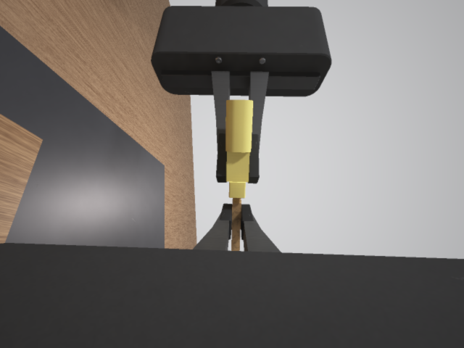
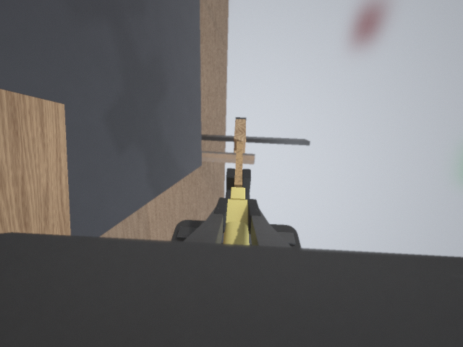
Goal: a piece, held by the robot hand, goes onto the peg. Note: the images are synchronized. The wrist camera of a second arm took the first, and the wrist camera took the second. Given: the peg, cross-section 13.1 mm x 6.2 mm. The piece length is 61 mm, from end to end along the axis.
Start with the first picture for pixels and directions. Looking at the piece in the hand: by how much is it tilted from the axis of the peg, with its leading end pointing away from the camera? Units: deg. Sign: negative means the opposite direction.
0

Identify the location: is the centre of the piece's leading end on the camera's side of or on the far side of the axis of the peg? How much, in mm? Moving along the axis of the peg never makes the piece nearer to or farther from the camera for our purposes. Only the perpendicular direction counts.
0.0 mm

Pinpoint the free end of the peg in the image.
(236,199)

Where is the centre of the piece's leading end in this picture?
(237,193)

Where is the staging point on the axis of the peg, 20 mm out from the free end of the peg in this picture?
(237,172)

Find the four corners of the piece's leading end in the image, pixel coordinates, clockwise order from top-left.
(229,189), (244,189), (245,198), (228,197)

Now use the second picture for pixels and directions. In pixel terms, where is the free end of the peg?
(238,190)

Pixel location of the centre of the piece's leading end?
(237,194)

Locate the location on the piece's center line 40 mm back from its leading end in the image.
(236,242)

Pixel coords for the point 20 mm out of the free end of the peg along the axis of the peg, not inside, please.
(237,210)

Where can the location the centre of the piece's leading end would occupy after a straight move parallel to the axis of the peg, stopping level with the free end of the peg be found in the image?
(238,190)

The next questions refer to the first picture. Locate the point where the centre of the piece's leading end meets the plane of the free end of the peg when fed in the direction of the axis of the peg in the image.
(236,199)
